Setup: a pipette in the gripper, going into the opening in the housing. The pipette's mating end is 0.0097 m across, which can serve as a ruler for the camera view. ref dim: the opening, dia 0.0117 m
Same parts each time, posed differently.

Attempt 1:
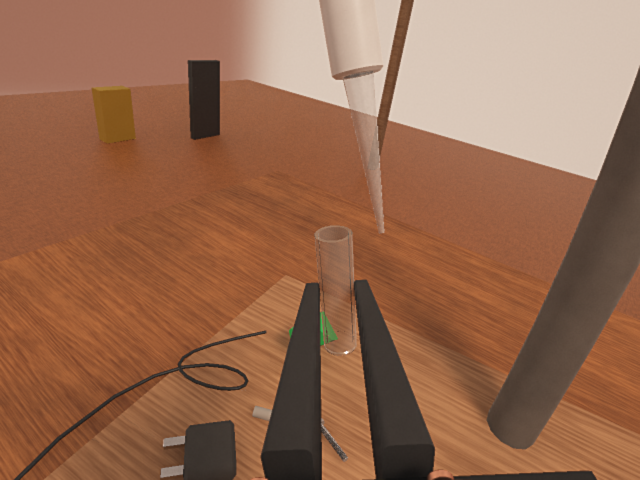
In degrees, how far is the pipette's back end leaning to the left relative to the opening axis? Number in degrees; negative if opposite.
7
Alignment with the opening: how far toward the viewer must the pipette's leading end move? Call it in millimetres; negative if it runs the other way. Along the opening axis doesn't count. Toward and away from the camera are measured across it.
-9.5
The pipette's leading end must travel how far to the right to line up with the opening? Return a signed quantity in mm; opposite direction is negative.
-17.5
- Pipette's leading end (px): (381, 232)
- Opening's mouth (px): (333, 233)
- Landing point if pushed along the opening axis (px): (381, 243)
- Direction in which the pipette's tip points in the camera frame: [0.19, 0.94, 0.27]

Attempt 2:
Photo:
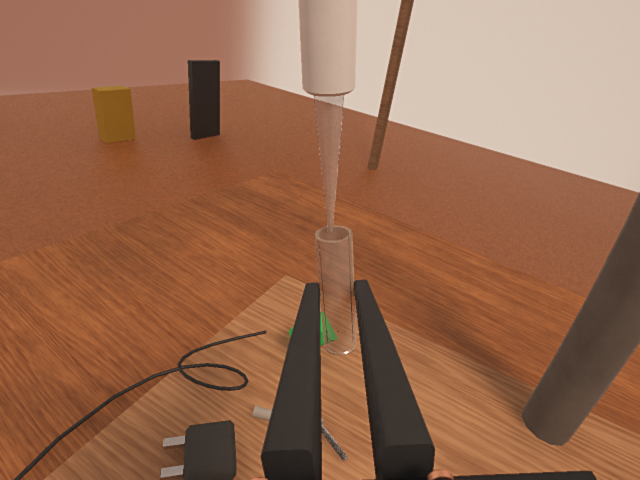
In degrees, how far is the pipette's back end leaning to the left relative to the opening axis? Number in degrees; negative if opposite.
-3
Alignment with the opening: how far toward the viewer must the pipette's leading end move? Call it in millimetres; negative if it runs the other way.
2.2
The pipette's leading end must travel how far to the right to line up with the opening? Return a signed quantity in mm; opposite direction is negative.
1.1
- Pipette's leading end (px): (330, 230)
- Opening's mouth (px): (333, 233)
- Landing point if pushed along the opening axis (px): (330, 231)
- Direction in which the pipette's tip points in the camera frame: [0.02, 0.82, 0.57]

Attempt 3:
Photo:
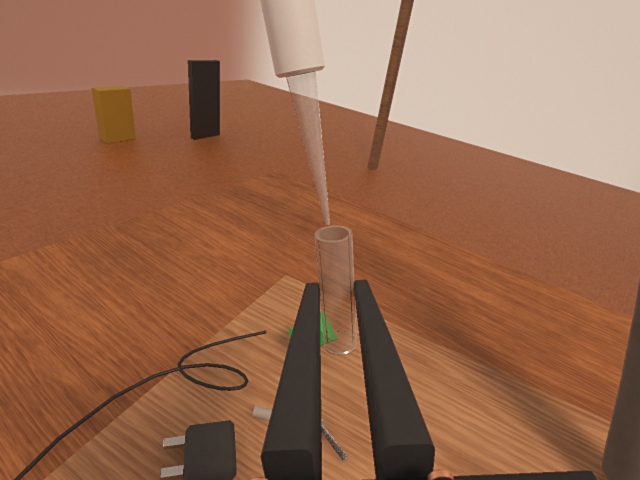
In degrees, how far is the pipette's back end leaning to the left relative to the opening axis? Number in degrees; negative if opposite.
6
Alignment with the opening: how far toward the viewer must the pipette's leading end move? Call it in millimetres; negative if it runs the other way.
-2.0
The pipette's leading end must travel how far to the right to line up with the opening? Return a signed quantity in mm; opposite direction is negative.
1.9
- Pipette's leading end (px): (327, 224)
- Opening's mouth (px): (333, 233)
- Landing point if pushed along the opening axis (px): (328, 236)
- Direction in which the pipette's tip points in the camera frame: [0.17, 0.91, 0.37]

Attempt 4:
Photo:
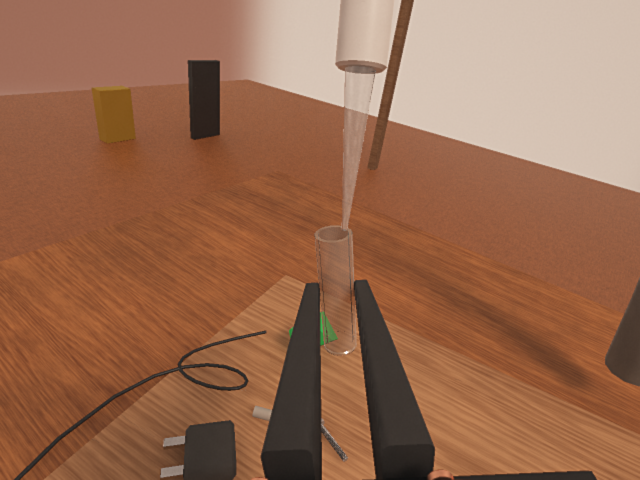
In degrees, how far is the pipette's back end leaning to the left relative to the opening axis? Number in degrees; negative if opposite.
-9
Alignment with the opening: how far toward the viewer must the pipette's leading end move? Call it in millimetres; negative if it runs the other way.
-11.3
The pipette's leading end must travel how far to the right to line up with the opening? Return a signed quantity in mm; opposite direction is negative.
-4.1
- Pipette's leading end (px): (344, 230)
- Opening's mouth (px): (333, 233)
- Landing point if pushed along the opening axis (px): (345, 247)
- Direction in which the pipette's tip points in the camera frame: [-0.08, 0.97, 0.23]

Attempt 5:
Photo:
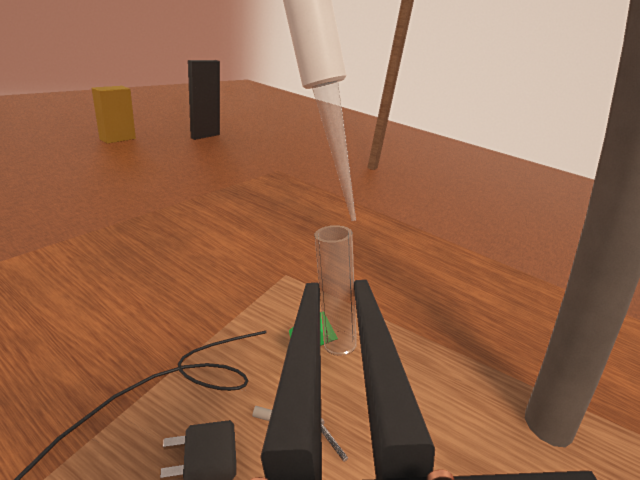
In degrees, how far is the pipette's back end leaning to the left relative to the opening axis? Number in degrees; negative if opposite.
9
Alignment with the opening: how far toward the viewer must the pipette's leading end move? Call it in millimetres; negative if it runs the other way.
9.6
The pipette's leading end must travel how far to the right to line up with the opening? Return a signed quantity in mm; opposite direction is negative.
-8.1
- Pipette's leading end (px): (353, 220)
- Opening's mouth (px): (333, 233)
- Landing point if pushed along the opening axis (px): (353, 221)
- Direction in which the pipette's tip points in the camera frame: [0.22, 0.93, 0.29]

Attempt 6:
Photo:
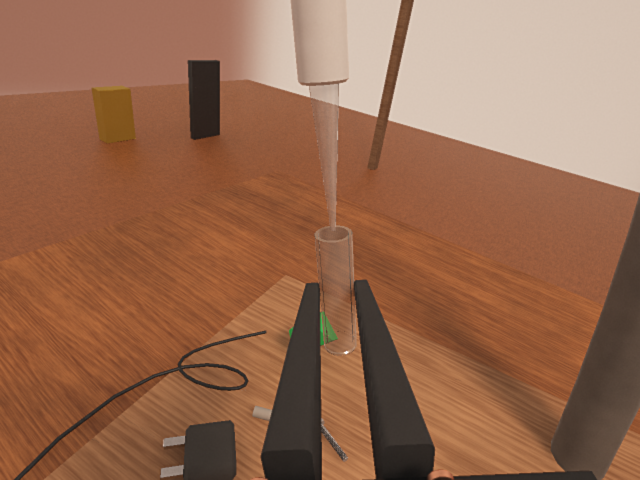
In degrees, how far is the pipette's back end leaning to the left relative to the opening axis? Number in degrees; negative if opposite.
0
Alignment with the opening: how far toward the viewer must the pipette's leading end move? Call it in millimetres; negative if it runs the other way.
0.0
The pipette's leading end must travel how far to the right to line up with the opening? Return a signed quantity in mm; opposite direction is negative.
0.0
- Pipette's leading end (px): (333, 229)
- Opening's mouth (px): (333, 233)
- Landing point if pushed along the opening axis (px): (333, 233)
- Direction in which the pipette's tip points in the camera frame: [0.07, 0.89, 0.46]

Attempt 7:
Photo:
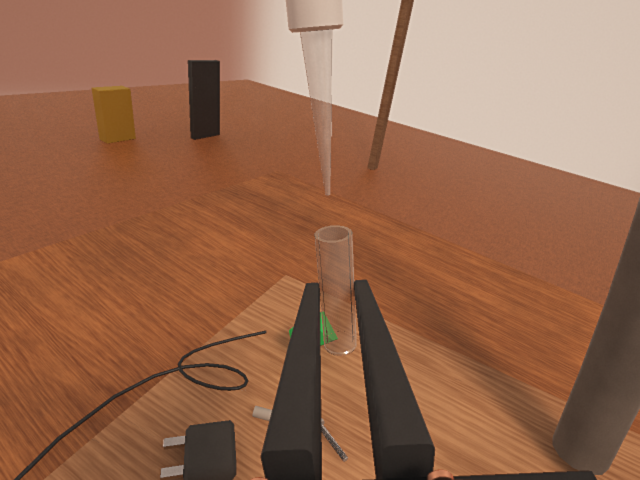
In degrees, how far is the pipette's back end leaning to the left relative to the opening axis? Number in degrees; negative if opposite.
0
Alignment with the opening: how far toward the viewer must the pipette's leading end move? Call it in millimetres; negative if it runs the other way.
-1.1
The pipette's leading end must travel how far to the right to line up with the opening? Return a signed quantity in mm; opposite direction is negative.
1.1
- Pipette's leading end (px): (327, 194)
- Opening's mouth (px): (333, 233)
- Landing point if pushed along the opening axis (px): (330, 235)
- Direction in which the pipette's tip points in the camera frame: [0.08, 0.88, 0.47]

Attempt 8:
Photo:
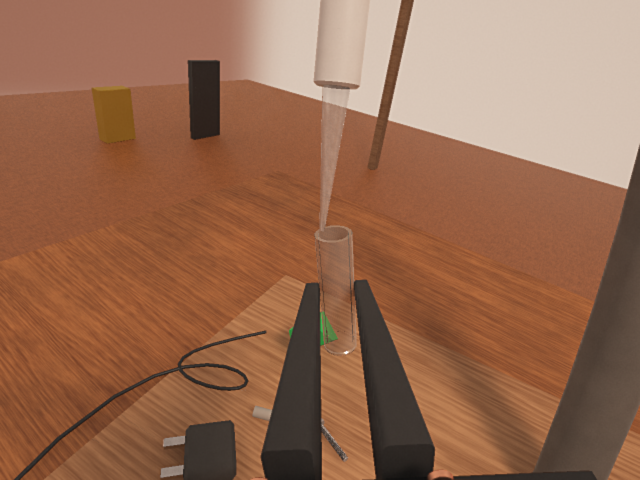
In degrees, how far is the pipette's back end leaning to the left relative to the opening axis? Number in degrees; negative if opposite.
-10
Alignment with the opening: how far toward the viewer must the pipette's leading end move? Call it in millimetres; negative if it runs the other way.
2.5
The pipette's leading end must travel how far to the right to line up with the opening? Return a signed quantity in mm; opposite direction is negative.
4.3
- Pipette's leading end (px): (321, 230)
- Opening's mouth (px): (333, 233)
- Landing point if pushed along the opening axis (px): (321, 231)
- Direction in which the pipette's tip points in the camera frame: [-0.10, 0.95, 0.29]
